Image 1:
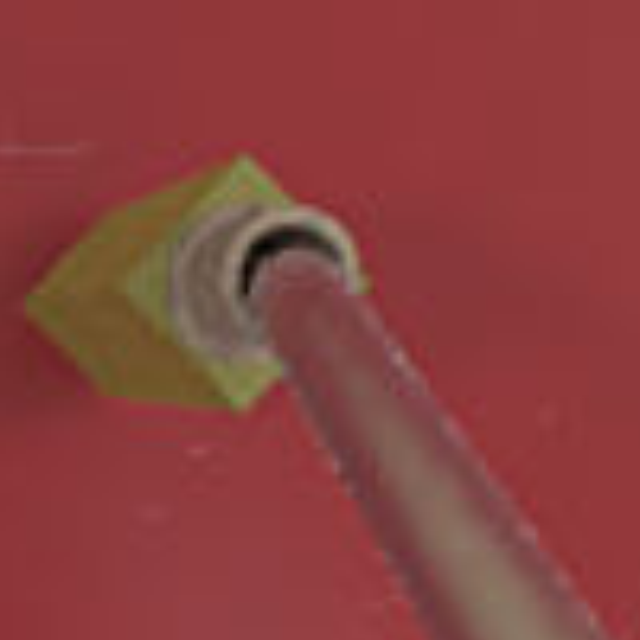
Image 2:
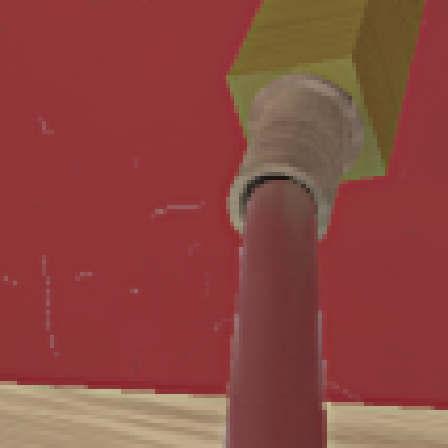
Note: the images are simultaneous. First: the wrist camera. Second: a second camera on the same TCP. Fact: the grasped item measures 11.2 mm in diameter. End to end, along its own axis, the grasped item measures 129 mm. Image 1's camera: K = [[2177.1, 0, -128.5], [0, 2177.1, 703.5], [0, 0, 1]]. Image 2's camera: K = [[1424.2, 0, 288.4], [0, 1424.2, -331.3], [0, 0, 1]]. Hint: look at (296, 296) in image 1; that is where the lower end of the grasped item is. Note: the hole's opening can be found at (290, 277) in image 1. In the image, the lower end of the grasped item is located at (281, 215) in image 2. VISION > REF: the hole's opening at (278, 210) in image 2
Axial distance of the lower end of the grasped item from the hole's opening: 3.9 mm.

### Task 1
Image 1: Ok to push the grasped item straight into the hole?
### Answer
No. Tilt the grasped item's tail end 2.5 deg right and 17.1 deg up in the image, pivoting on its tip. Shift the grasped item 0.0022 m up in the image. Then slide it straight in.
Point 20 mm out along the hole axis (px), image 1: (334, 271)
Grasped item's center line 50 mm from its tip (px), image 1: (390, 443)
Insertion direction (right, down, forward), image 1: [-0.05, -0.16, 0.99]
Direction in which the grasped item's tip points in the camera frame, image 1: [0.00, -0.44, 0.90]
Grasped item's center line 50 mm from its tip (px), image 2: (277, 373)
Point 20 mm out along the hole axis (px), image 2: (250, 291)
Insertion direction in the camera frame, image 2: [0.19, -0.22, 0.96]
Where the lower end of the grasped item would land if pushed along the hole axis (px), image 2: (285, 200)
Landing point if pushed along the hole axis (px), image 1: (288, 297)
